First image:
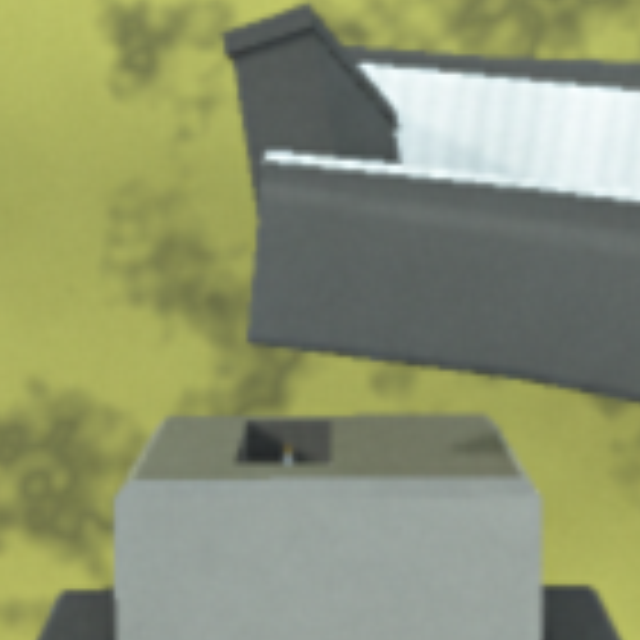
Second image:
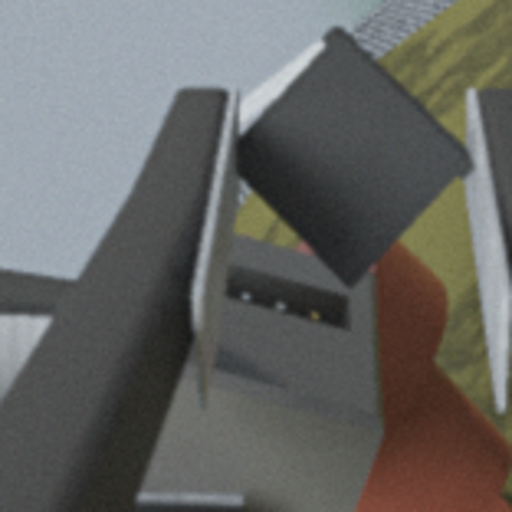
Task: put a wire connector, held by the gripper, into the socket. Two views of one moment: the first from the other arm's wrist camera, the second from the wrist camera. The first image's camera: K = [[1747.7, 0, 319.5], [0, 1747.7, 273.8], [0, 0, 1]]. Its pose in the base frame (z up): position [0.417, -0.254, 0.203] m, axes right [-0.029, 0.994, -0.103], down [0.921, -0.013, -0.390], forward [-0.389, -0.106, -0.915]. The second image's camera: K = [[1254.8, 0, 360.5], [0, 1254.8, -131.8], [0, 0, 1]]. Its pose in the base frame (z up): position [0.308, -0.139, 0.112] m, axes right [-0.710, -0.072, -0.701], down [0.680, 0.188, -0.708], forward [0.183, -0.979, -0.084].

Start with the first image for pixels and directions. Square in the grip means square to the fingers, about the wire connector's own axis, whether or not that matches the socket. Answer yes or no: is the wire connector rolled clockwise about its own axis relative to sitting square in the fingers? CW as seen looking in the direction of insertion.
yes

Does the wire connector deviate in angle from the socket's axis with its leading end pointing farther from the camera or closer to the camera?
closer

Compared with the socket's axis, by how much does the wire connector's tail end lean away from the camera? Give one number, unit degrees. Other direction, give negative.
26

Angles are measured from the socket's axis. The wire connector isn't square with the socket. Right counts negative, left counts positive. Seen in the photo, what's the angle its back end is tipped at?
9°

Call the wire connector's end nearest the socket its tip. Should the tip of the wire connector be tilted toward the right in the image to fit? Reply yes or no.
no

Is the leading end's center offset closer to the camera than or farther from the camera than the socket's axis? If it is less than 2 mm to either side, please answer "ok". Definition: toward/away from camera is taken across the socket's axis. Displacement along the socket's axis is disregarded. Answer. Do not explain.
ok

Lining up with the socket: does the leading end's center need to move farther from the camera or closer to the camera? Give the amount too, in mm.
1 mm farther

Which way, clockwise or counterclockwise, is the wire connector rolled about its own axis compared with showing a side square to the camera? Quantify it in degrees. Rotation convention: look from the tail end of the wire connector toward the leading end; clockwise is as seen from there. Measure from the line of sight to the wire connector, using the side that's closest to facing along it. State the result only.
16° clockwise

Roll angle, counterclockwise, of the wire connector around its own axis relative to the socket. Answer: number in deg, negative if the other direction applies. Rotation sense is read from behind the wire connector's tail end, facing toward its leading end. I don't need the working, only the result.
-19

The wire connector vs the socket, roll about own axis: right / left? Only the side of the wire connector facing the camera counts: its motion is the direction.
left

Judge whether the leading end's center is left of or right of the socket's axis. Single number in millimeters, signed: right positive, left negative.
5

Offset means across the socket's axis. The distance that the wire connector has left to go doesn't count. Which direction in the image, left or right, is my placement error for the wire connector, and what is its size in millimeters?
Right, 5 mm

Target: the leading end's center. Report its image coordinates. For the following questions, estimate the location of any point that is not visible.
(351, 284)

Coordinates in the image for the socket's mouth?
(286, 440)

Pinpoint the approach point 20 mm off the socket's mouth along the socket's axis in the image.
(284, 186)

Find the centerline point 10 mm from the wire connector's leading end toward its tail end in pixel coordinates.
(331, 169)

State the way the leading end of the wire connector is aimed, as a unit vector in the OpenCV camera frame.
[0.16, 0.92, -0.37]

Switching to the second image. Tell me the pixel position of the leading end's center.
(289, 218)

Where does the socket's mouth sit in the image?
(267, 290)

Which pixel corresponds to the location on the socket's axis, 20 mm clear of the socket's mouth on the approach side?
(319, 138)

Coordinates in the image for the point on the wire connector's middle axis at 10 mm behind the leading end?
(351, 152)

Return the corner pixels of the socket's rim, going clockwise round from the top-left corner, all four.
(186, 250), (350, 296), (350, 331), (179, 284)

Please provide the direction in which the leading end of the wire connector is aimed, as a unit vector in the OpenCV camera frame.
[-0.68, 0.73, 0.01]

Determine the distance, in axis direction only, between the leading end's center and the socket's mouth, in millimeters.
12

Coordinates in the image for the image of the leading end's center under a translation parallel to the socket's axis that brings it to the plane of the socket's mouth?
(257, 314)

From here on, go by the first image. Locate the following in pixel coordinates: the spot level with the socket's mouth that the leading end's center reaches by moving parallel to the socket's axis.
(352, 442)
